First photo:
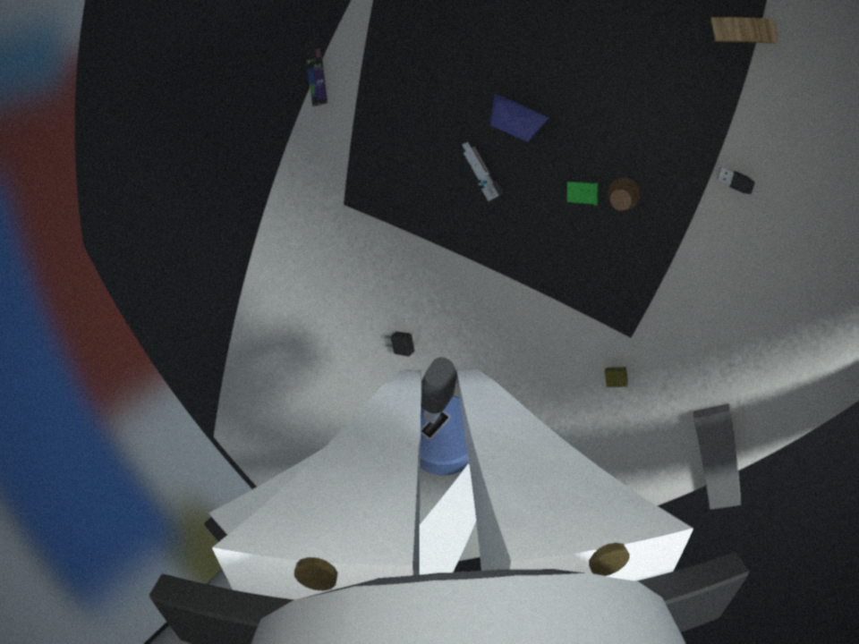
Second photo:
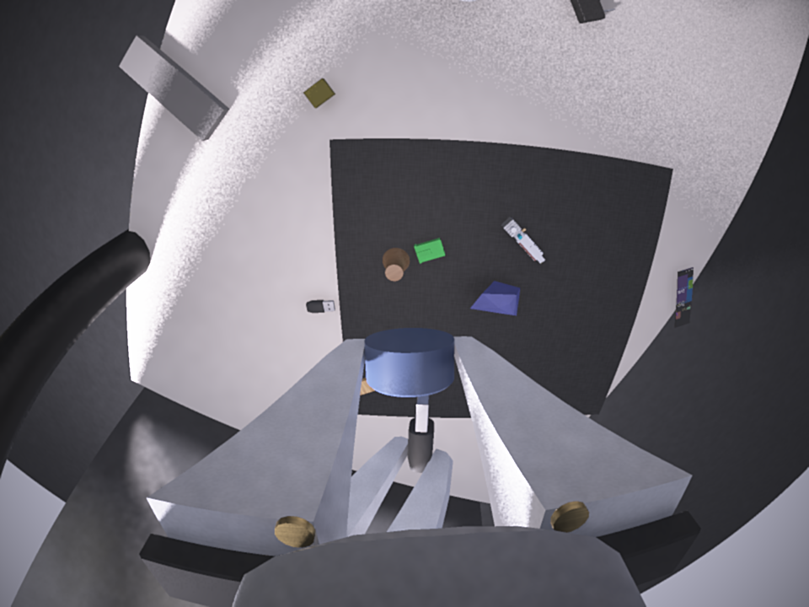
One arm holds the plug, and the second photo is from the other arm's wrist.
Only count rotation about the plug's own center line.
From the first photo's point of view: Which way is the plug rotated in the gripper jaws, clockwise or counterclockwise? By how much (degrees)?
Clockwise, 31.4 degrees

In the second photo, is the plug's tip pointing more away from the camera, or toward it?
Toward

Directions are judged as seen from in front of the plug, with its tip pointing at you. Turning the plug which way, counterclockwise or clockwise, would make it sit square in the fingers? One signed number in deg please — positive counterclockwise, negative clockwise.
-31.4

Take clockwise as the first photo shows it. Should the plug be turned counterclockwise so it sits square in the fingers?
Yes

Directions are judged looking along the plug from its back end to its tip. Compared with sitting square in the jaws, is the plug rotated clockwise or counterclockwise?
Clockwise
